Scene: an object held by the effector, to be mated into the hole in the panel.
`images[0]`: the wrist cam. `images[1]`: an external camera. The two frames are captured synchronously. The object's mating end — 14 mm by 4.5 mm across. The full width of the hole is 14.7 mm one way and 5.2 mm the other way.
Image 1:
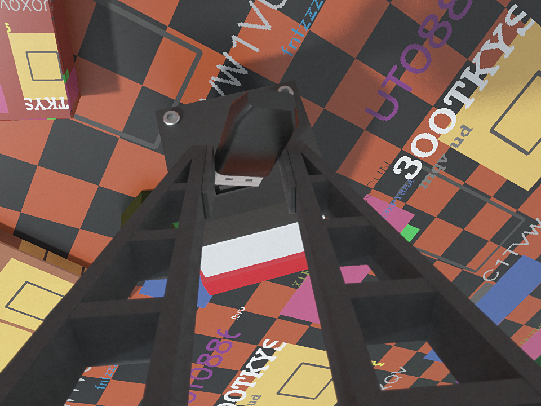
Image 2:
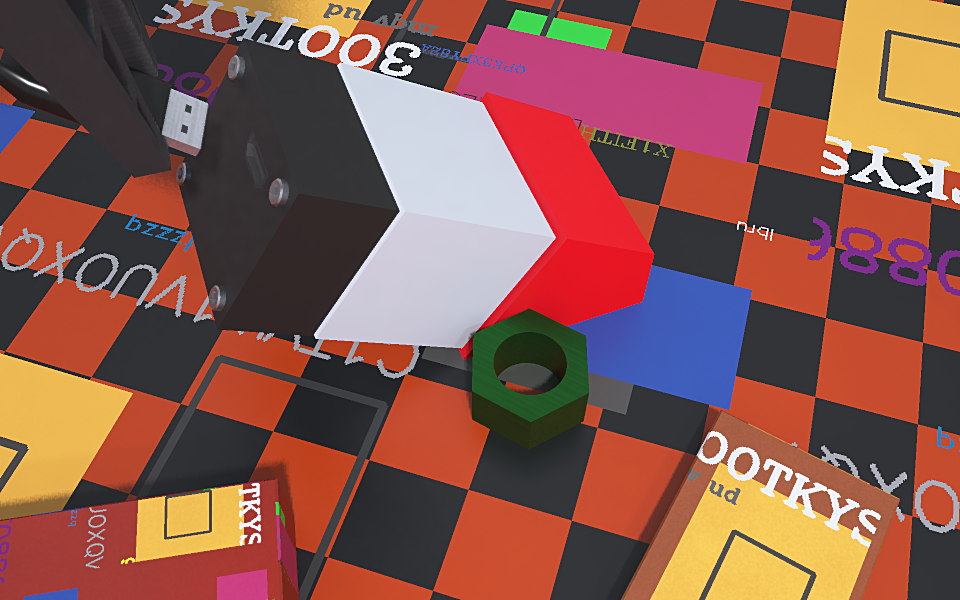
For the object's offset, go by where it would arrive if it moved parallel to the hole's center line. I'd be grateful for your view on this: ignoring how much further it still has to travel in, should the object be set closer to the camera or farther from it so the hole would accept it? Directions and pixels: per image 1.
farther
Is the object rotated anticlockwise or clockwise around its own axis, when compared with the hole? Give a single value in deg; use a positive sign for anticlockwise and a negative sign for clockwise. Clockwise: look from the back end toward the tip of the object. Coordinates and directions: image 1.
-11
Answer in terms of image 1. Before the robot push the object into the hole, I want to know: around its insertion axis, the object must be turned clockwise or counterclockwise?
Counterclockwise
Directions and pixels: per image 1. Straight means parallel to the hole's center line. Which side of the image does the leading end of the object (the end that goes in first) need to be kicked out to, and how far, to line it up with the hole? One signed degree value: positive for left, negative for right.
-15°
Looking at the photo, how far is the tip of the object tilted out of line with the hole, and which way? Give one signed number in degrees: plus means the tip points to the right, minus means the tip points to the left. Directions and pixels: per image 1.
-15°
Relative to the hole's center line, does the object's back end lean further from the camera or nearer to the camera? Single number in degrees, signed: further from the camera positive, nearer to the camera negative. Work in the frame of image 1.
1
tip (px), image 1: [235, 179]
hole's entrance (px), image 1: [234, 183]
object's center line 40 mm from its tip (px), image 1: [270, 103]
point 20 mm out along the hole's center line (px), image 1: [231, 157]
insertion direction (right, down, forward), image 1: [-0.02, 0.36, 0.93]
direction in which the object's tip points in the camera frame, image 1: [-0.27, 0.40, 0.88]
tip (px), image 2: [201, 132]
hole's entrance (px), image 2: [255, 162]
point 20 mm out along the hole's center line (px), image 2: [172, 146]
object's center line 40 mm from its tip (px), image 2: [9, 58]
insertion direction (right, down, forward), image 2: [0.77, 0.08, 0.64]
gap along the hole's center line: 15.4 mm
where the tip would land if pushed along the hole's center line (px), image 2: [264, 145]
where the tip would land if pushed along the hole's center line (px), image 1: [238, 197]
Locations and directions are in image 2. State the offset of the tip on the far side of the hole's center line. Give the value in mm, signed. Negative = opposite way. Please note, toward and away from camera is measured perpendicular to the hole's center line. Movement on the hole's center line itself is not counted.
-3.6
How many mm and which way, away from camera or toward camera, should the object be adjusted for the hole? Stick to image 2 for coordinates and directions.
3.6 mm away from the camera.
